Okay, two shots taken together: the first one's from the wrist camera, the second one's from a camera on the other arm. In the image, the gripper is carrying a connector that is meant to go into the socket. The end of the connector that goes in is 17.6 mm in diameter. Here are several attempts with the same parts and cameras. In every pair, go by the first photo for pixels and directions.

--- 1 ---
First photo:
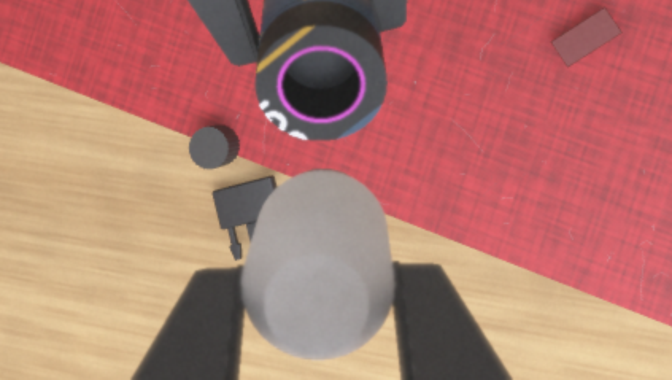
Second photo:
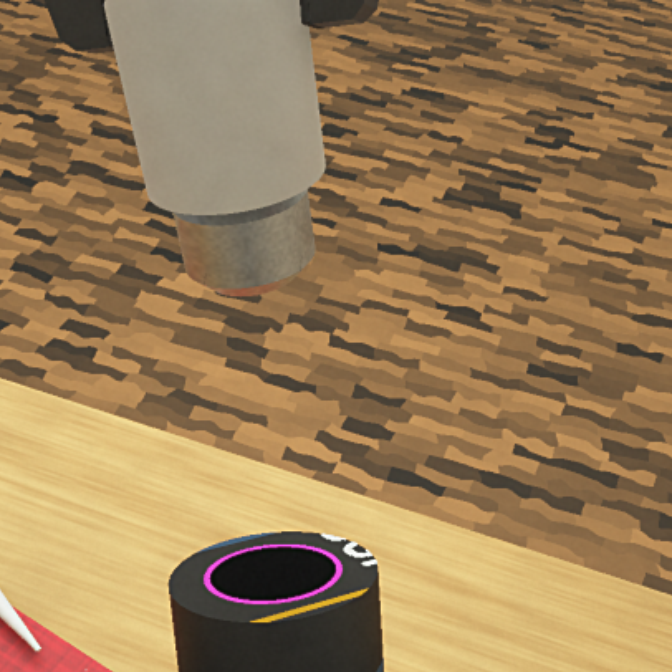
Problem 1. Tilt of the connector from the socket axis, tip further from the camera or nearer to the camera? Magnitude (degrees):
20° further
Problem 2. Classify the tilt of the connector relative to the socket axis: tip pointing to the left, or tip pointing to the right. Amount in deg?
2° right
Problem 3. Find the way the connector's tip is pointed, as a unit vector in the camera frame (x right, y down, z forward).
[-0.01, -0.09, 1.00]

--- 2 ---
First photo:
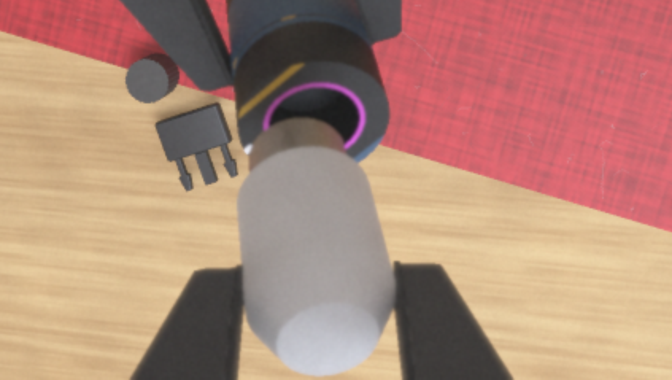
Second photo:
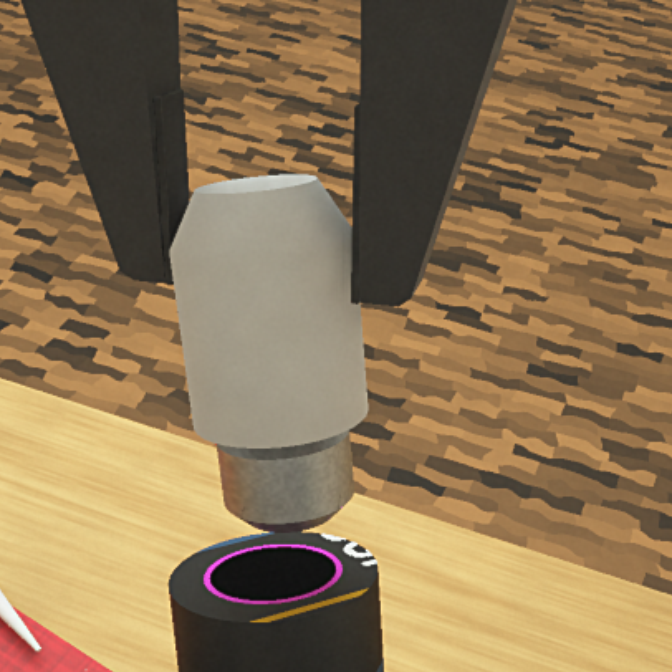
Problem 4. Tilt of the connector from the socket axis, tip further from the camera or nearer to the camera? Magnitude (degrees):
4° further
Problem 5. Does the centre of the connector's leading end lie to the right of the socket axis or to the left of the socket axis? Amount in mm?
4.4 mm left
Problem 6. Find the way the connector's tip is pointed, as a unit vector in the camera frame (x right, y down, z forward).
[-0.16, -0.49, 0.86]

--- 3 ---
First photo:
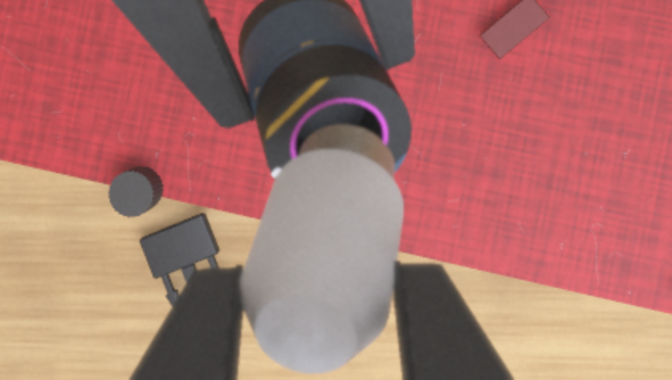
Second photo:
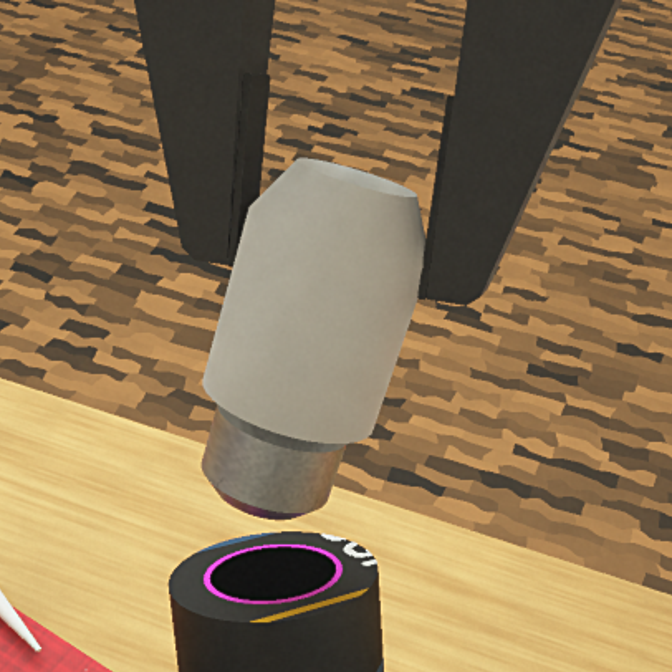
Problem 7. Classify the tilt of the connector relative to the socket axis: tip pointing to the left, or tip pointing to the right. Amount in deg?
20° right
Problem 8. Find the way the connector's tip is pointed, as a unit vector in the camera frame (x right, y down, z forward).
[0.14, -0.43, 0.89]
